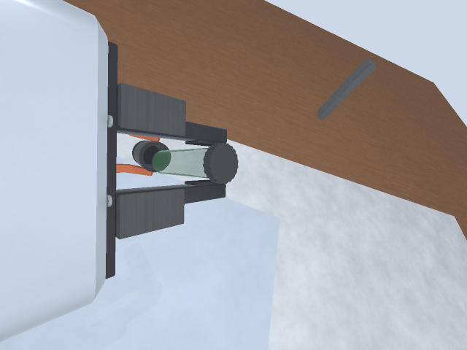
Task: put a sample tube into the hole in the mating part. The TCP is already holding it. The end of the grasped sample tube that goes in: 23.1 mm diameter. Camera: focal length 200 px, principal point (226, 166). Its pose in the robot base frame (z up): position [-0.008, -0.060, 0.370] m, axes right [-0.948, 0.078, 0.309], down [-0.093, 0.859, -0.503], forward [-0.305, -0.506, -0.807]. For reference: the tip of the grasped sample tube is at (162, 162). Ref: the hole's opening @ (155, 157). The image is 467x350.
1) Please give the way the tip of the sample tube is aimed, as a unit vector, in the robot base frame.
[0.48, -0.42, -0.77]
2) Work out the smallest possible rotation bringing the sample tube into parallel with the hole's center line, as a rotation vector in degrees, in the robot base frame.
[-7, 10, -10]
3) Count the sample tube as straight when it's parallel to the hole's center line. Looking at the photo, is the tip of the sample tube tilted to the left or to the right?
To the left.
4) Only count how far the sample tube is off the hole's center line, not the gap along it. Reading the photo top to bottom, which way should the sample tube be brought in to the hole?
Toward the top
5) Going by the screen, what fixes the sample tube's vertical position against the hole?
Bring it higher
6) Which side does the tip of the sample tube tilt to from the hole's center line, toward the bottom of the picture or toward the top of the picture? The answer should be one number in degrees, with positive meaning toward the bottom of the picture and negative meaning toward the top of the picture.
5
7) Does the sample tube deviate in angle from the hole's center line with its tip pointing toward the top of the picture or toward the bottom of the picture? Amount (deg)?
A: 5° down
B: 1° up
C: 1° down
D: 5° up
A
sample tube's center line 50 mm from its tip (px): (193, 162)
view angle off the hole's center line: 14°
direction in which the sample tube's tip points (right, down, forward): [-0.73, -0.02, 0.68]
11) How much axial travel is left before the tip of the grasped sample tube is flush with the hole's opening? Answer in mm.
Hard to tell from nearly end-on: roughly 22 to 47 mm. A look from the side would settle it.
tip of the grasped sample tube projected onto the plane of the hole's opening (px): (156, 159)
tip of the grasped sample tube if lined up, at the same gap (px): (162, 159)
